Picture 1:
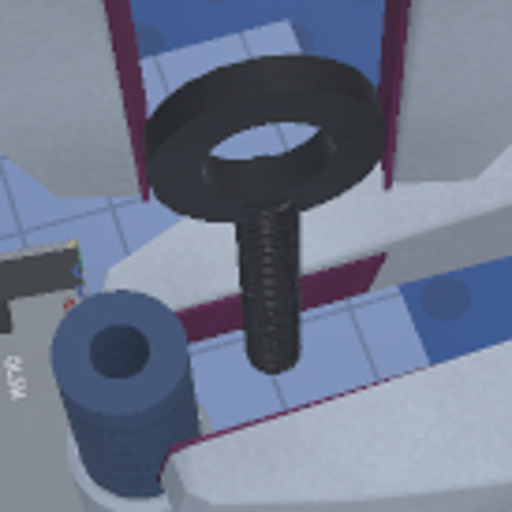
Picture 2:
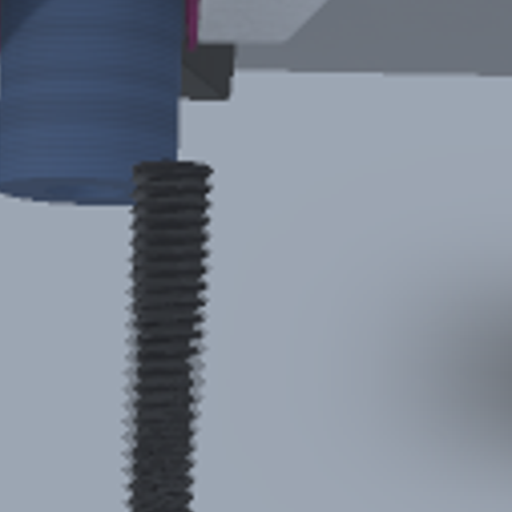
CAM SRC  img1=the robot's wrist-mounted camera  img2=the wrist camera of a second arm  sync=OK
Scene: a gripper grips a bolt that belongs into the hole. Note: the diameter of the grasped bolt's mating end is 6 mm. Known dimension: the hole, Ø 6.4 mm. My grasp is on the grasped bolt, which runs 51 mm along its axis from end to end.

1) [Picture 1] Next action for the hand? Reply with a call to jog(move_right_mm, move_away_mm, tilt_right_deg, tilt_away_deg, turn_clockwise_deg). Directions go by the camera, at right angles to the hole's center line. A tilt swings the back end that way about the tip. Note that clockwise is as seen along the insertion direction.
jog(-15.9, 2.2, 0, 0, 0)
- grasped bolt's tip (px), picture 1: (273, 350)
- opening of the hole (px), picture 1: (119, 351)
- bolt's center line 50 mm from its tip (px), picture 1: (261, 83)
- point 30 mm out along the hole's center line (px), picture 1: (86, 209)
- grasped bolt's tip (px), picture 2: (172, 166)
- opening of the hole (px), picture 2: (85, 192)
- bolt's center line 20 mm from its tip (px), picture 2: (162, 447)
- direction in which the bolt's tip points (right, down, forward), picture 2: [0.04, -1.00, 0.03]
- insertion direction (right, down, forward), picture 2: [0.04, -1.00, 0.03]
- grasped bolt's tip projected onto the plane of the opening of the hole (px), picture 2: (172, 164)
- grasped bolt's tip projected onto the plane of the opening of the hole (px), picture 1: (273, 351)
